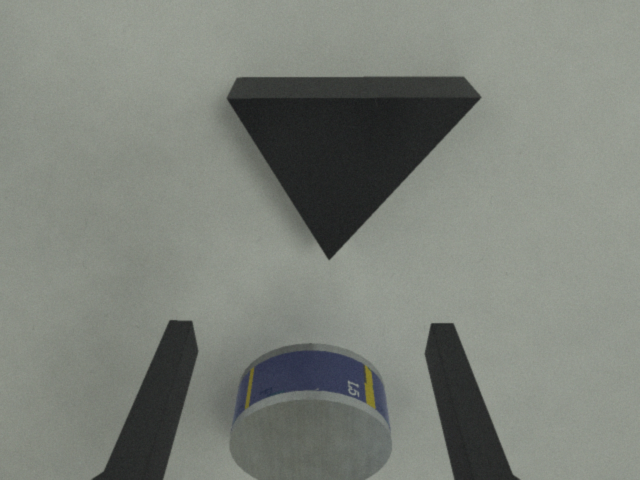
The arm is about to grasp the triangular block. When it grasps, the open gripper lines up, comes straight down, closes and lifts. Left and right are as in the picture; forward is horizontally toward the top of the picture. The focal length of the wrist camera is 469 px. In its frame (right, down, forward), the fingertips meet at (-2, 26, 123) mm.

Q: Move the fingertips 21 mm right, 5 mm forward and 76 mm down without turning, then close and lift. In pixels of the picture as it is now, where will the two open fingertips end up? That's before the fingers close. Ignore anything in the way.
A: (289, 180) and (445, 183)

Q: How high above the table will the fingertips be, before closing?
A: 10 mm

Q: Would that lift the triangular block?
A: No
